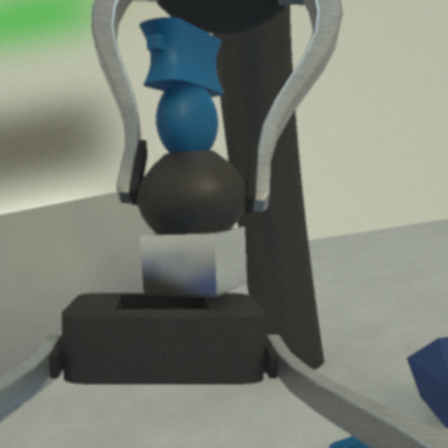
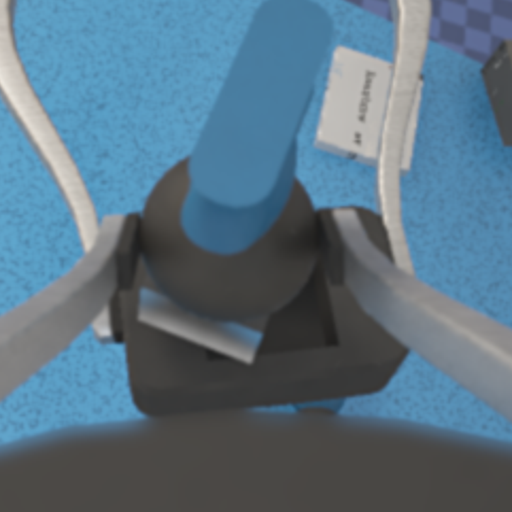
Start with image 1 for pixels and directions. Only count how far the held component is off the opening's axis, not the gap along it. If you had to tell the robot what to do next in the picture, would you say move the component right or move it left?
I'd say move it left.

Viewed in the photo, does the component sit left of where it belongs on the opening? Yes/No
No

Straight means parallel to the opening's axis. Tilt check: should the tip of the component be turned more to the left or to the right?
left

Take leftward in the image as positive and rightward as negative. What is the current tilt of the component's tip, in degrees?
-4°

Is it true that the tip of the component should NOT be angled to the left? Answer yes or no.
no
